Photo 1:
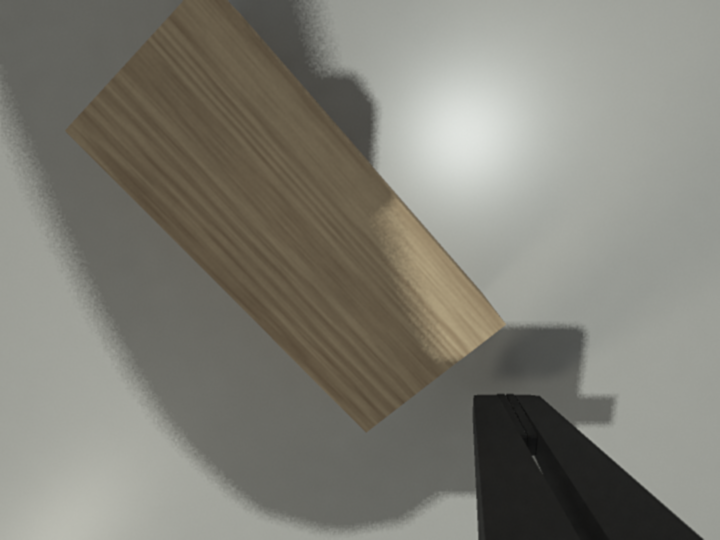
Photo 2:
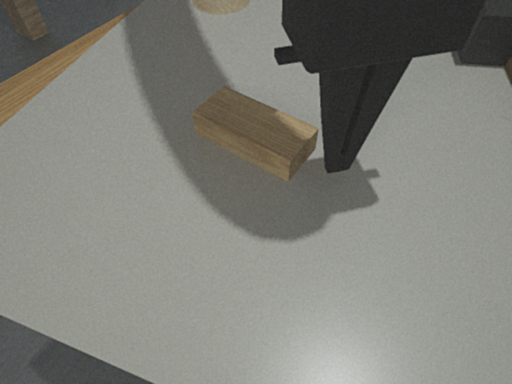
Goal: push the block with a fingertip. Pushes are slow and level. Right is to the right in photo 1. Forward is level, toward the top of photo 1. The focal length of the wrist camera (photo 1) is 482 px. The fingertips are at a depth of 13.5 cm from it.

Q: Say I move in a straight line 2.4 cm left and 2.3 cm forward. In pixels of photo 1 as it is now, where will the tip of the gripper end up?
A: (420, 323)

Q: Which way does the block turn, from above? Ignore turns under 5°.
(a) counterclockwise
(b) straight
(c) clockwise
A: b

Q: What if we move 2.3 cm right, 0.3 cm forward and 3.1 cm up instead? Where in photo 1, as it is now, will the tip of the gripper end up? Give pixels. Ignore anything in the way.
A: (652, 463)
